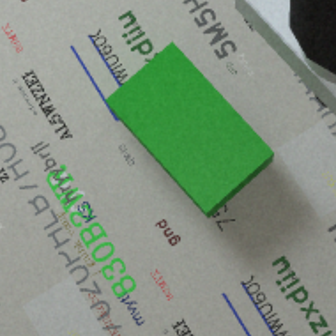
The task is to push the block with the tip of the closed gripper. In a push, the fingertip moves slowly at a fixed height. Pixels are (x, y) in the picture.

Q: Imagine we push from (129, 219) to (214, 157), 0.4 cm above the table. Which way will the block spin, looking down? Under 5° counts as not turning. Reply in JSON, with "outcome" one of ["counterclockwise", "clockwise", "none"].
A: {"outcome": "counterclockwise"}
